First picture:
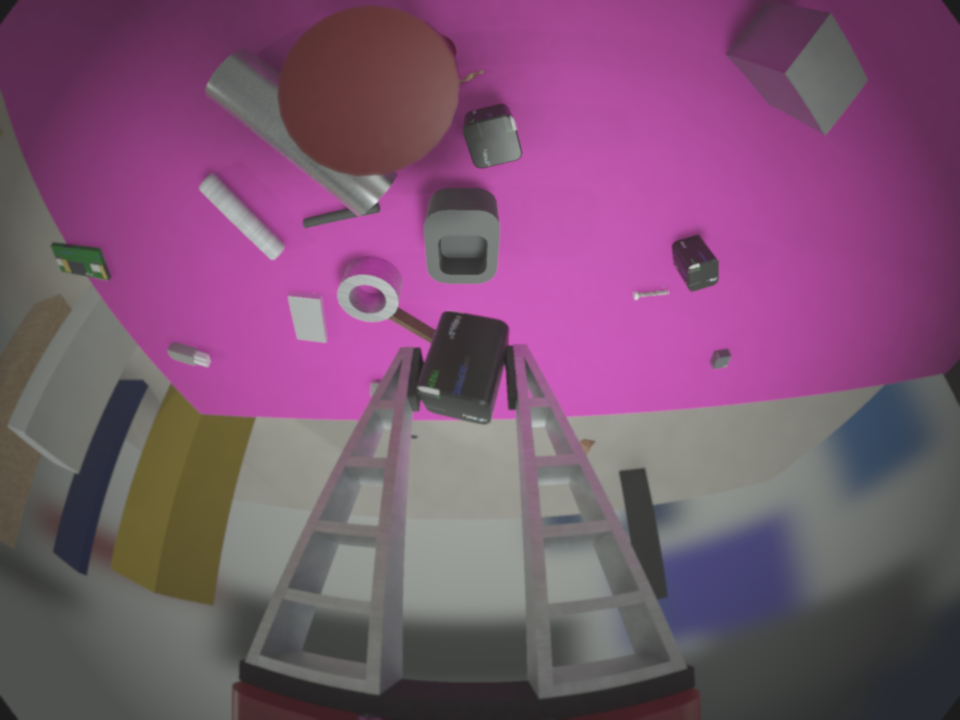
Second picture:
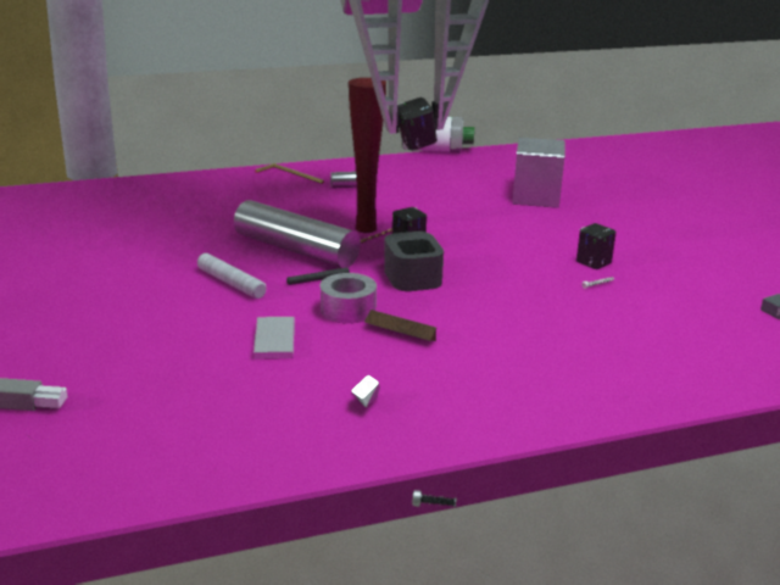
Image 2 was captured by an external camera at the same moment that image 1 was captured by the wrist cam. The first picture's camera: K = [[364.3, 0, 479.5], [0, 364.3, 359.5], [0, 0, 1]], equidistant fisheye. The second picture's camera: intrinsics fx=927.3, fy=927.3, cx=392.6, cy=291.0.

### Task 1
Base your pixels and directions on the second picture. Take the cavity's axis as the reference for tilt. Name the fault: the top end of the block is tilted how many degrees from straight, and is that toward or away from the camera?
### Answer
17 degrees toward the camera

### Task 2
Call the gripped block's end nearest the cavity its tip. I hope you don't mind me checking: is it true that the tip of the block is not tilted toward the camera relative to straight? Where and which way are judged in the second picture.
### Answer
Yes

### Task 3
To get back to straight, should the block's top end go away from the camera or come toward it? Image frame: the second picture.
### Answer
Away

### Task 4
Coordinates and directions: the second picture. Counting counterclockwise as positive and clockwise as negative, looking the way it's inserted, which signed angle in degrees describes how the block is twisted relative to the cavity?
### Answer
3°

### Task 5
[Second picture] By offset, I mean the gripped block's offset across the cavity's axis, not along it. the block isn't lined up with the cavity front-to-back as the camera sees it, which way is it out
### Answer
back, away from the camera

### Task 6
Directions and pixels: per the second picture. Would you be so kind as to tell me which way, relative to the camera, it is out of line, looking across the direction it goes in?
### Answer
Away from the camera

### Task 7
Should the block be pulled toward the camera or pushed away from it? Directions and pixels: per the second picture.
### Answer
pulled

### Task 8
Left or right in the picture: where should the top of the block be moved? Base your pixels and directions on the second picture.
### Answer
Right
